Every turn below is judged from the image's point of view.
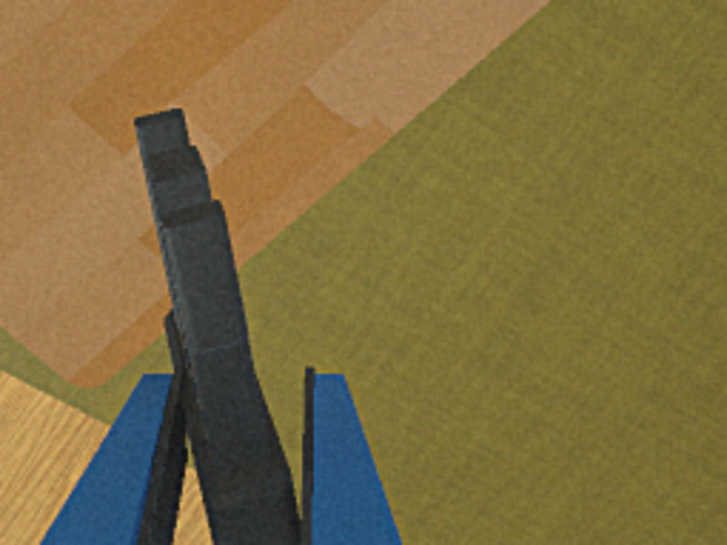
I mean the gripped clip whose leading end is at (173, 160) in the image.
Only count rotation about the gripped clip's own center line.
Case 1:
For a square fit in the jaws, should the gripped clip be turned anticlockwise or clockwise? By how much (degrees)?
15 degrees clockwise
